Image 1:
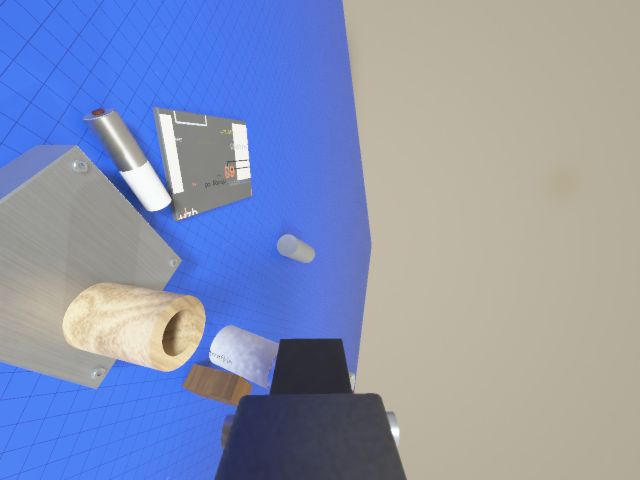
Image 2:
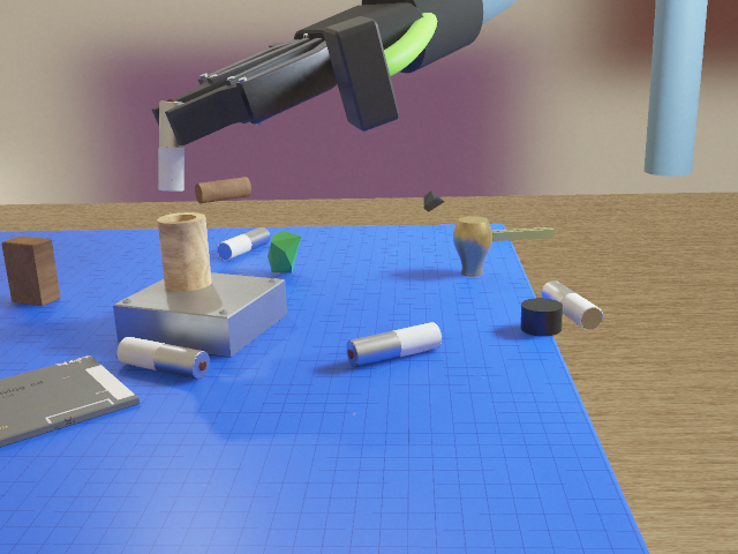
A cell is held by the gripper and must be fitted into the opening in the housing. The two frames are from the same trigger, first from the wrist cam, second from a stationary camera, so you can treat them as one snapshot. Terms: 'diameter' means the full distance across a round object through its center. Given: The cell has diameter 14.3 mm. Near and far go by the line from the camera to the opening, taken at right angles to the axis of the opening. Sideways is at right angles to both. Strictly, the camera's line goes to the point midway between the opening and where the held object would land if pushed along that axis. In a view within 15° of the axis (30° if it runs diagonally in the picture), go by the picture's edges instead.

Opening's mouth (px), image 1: (180, 332)
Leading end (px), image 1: (223, 343)
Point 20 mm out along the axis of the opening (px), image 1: (226, 341)
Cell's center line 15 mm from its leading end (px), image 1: (255, 357)
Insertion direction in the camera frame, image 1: [-0.96, -0.09, 0.26]
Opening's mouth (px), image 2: (181, 217)
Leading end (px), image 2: (171, 190)
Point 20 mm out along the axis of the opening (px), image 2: (177, 183)
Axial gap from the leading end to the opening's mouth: 16 mm
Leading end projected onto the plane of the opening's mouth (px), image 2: (173, 217)
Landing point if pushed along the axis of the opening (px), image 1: (188, 336)
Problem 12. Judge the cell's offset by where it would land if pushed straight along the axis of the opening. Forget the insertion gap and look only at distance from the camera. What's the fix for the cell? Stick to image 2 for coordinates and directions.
Move it toward the camera.
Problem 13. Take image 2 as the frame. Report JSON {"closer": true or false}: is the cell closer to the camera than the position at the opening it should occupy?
{"closer": false}
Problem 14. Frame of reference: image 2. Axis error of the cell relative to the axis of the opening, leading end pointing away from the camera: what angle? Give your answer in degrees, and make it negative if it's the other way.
-6.7
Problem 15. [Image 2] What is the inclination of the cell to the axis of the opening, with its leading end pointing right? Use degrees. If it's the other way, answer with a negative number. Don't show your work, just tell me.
-6.7
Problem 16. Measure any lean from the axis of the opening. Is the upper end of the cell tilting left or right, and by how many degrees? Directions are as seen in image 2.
Right, 6.7 degrees
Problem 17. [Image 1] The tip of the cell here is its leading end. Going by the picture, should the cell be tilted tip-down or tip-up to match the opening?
tip-down
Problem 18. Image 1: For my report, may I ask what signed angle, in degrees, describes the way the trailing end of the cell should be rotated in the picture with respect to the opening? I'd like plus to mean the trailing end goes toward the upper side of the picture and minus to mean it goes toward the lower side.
+8.6°
